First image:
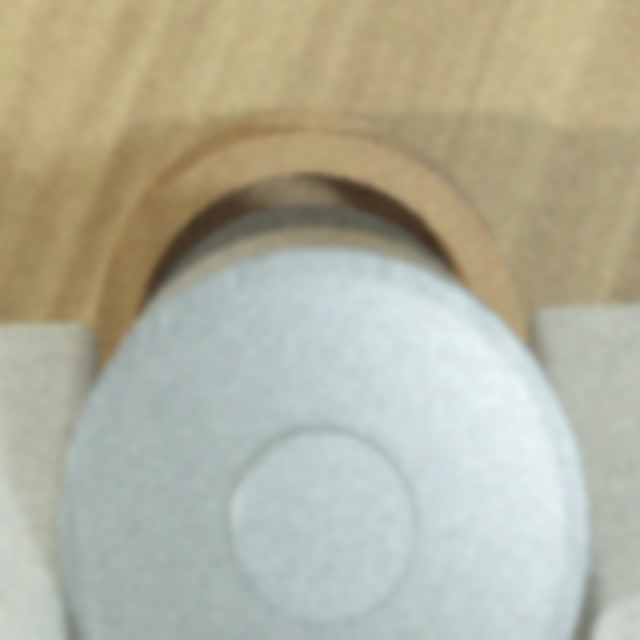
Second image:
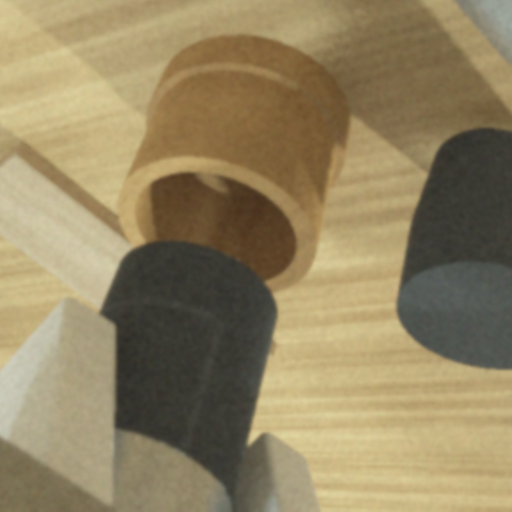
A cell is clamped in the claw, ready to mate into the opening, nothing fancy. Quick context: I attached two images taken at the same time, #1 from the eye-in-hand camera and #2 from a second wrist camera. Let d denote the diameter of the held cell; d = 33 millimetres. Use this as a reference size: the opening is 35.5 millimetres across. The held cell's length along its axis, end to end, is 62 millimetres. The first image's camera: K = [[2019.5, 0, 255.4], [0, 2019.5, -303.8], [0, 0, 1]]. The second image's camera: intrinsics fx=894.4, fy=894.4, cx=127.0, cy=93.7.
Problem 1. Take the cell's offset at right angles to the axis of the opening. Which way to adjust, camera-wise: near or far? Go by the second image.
Far.

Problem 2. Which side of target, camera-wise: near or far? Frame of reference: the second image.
Near.

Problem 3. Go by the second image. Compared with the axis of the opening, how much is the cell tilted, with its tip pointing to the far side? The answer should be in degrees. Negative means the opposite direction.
0
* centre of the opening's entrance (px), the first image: (308, 353)
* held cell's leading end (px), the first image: (310, 388)
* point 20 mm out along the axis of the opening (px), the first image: (309, 379)
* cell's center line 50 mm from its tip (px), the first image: (321, 489)
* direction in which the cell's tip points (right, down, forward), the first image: [0.01, 0.20, 0.98]
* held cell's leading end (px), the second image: (195, 295)
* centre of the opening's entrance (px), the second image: (213, 231)
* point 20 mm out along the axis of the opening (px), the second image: (189, 307)
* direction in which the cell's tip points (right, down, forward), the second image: [0.31, -0.64, 0.71]
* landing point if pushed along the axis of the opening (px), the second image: (216, 229)
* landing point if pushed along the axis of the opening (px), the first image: (308, 365)
